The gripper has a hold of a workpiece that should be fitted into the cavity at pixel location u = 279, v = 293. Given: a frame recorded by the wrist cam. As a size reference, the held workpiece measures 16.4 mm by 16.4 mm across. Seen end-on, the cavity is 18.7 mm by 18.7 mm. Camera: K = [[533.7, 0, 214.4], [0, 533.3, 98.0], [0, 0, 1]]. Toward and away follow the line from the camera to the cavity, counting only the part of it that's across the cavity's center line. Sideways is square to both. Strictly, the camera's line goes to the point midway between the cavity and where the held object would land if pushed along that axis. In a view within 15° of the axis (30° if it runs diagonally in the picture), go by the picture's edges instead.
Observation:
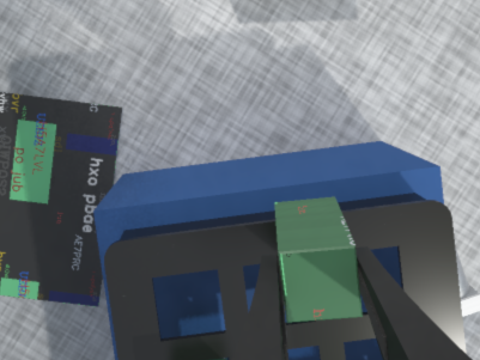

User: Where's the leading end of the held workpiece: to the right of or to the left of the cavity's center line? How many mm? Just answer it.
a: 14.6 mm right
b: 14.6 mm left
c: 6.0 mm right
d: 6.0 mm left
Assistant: a
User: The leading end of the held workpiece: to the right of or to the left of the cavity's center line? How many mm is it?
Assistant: 14.6 mm right
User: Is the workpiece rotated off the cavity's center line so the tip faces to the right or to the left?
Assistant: Right
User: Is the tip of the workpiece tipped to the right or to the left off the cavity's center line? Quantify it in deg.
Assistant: 7 degrees right
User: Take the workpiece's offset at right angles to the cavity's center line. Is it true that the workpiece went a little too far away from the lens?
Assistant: No
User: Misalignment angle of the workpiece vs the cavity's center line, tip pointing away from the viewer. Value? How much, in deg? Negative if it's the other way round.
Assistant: -2
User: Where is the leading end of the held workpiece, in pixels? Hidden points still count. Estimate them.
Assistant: [307, 227]
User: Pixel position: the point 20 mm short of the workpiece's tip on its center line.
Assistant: [314, 259]
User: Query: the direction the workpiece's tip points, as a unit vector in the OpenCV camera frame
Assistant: [0.09, -0.14, 0.99]
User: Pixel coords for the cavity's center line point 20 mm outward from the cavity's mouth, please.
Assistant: [290, 328]
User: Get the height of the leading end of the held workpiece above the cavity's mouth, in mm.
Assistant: 3.3
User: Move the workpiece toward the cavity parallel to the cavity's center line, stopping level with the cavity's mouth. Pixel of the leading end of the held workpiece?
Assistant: [305, 224]
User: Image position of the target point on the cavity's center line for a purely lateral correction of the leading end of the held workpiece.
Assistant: [280, 298]
